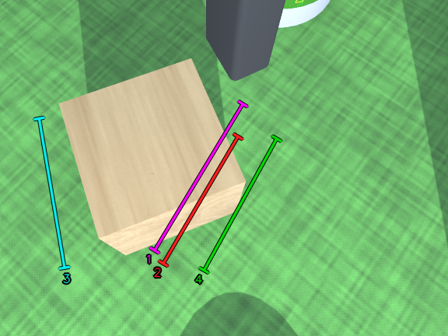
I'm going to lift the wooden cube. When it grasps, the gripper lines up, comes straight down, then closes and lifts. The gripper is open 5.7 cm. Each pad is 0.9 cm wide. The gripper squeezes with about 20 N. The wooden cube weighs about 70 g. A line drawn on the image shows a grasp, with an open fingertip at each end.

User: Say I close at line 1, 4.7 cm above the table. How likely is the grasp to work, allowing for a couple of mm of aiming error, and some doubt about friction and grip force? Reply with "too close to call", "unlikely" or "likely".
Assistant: unlikely
